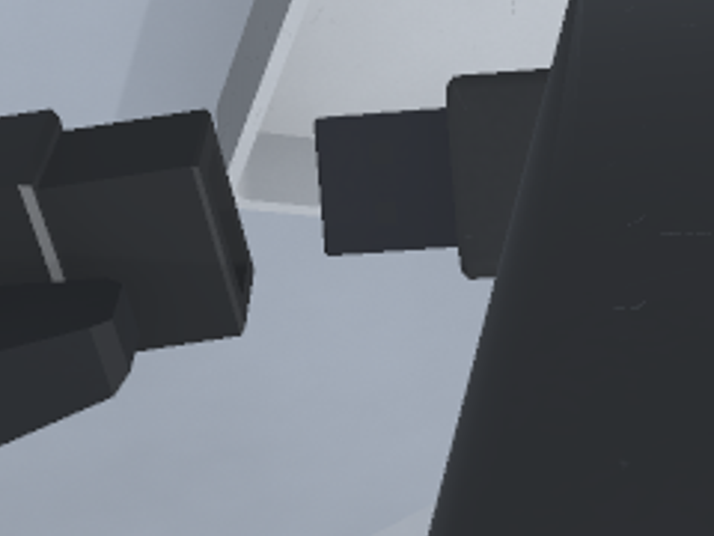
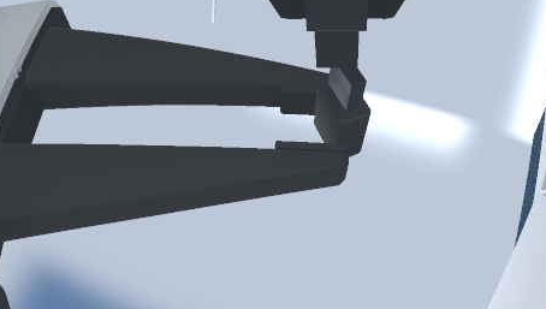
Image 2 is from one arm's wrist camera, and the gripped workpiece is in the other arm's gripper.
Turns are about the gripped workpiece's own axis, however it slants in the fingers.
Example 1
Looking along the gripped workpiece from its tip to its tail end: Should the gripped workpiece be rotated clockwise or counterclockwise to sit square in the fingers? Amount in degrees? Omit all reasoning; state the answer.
clockwise, 27 degrees

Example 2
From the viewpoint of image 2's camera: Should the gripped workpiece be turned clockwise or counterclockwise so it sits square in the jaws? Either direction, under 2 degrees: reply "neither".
clockwise

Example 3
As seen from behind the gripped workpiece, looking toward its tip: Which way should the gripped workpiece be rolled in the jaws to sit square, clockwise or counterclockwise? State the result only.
counterclockwise
